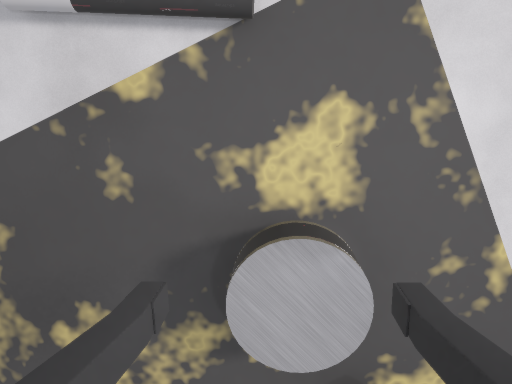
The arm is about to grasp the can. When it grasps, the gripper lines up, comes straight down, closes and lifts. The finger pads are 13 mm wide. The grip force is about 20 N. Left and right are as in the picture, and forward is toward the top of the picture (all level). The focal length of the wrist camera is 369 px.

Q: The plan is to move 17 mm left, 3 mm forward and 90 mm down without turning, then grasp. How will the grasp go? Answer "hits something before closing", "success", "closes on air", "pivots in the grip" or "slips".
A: hits something before closing

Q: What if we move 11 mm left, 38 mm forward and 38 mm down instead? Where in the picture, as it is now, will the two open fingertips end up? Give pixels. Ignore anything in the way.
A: (163, 185) and (349, 183)

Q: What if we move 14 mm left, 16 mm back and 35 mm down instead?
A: (162, 290) and (339, 291)

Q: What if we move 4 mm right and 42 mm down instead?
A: (199, 256) and (375, 256)

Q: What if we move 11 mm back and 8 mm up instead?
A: (163, 331) and (396, 334)

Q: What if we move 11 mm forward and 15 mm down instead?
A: (177, 256) and (382, 256)
